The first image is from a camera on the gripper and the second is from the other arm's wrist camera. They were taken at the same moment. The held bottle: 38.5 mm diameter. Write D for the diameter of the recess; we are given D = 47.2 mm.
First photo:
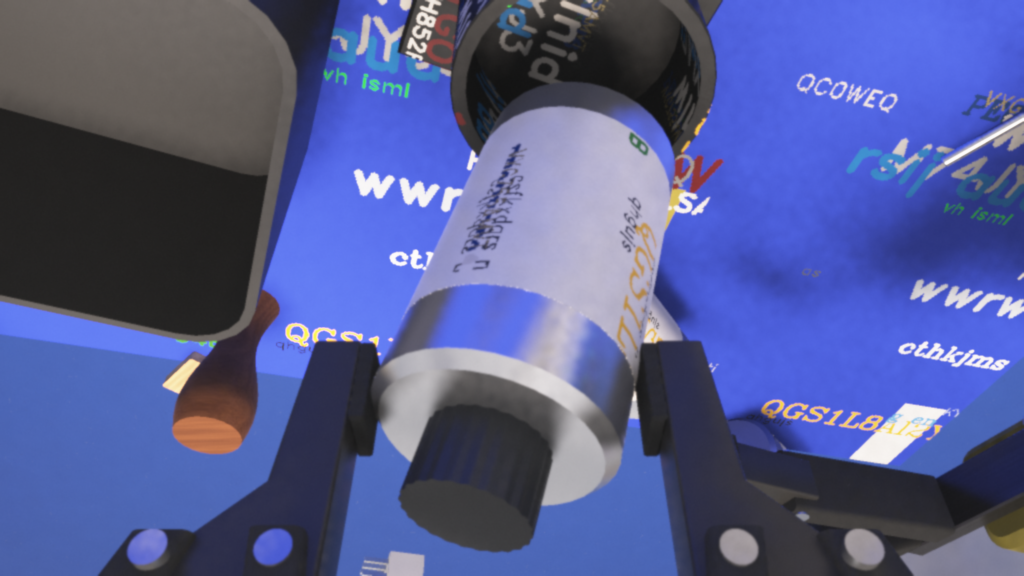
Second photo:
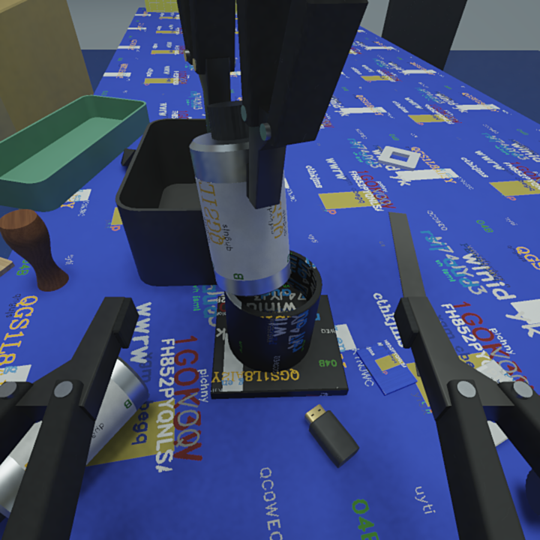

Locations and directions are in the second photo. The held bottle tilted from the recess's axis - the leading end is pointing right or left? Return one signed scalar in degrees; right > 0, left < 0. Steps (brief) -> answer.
Leading end at [253, 276]
50 mm back along its center line: [241, 182]
If it were straight, that would be at [254, 193]
The difference has a component of 14.8 px left
At about 2.32 px/mm, that's 14.8 / 2.32 = 6.4 mm
Its rear end leans asin(6.4 / 50) = 7° that way, so its leading end points right
Answer: 7
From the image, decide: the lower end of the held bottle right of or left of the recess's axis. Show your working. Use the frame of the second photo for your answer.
Leading end at [253, 276], recess at [273, 278]
Gap along the axis ≈ 6.0 mm
Pushed straight in, it lands at [253, 284]
Its miss has a component of 19.2 px left
Scale that way ≈ 1.86 px/mm
Offset = 19.2 / 1.86 = 10.3 mm
Answer: Left
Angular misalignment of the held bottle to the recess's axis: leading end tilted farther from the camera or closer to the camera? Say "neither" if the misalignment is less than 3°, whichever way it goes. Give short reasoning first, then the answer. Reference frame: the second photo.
Leading end at [253, 276]
50 mm back along its center line: [241, 182]
If it were straight, that would be at [254, 193]
The difference has a component of 13.3 px farther from the camera
At about 1.23 px/mm, that's 13.3 / 1.23 = 10.8 mm
Its rear end leans asin(10.8 / 50) = 12° that way, so its leading end points closer to the camera
Answer: Closer
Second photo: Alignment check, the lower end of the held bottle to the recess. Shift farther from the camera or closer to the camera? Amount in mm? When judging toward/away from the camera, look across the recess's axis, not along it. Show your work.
The second photo: leading end at [253, 276], recess at [273, 278]
The first photo: leading end at [581, 158], recess at [582, 94]
Let g be the gap along the axis, d the offset away from the second photo's camera, and s the offset to the right in the second photo
s ≈ -10.3 mm
In the second photo it looks 0.3 mm out along the axis: 0.7 g + 0.71 d + 0.03 s = 0.3
In the first photo it looks 12.8 mm out along the axis: 0.53 g - 0.48 d - 0.7 s = 12.8
Solving: g = 6.0 mm, d = -5.0 mm
Answer: 5.0 mm farther
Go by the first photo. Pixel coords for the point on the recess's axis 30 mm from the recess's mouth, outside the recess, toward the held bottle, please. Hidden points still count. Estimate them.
[592, 187]
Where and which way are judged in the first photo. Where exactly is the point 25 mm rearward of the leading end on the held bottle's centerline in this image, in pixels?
[555, 239]
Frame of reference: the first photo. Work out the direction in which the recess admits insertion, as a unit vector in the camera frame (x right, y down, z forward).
[0.00, -0.71, 0.70]
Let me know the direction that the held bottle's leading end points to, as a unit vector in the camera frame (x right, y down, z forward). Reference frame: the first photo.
[0.25, -0.70, 0.66]
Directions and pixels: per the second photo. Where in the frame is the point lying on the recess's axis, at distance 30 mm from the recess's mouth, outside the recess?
[275, 235]
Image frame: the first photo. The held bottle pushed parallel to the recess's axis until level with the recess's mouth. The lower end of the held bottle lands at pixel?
[580, 142]
